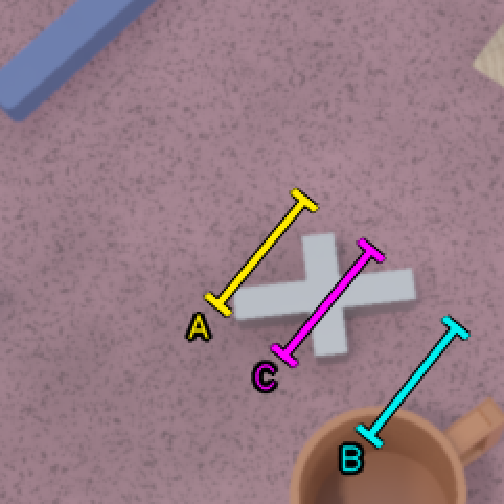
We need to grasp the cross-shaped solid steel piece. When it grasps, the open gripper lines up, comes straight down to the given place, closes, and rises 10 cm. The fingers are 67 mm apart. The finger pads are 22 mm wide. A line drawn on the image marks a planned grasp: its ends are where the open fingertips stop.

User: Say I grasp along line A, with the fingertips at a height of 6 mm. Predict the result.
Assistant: It slips out as the fingers close.
